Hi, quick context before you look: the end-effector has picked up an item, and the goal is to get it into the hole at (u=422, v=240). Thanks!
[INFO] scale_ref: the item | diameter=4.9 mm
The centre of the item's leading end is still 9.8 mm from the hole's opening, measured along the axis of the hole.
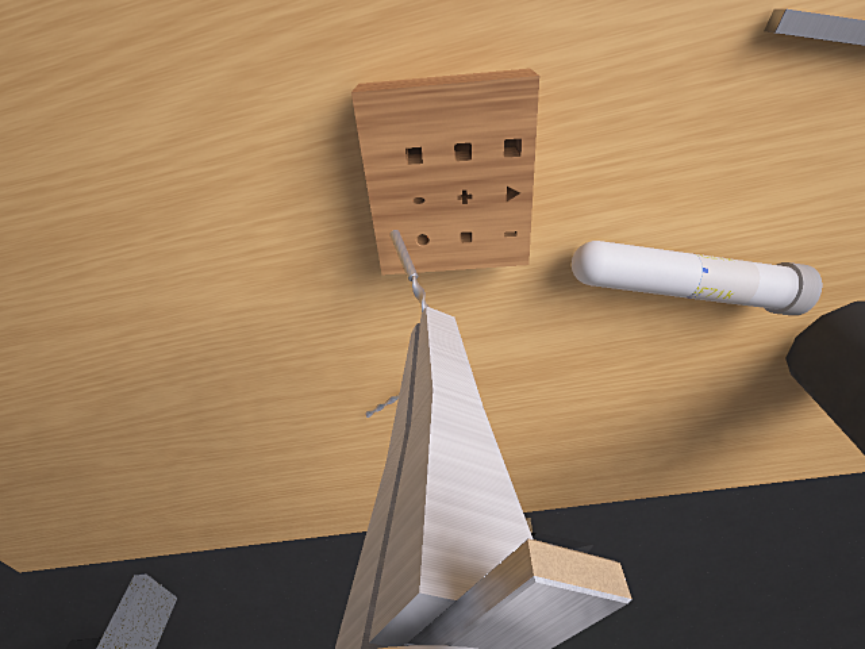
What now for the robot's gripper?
Swing the item's tail end 22.7° to the left and 19.7° toward the viewer, pivoting on its leading end. Move the item 14 mm to the right and 7 mm away from the viewer. Then guide it straight in.
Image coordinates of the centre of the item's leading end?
(394, 232)
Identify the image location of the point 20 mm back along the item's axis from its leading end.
(407, 263)
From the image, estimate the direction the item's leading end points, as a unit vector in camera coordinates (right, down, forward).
[-0.34, -0.81, 0.49]
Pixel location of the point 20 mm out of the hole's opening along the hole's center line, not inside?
(421, 259)
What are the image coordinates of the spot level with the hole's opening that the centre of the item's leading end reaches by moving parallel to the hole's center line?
(395, 224)
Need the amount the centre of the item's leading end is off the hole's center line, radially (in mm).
16
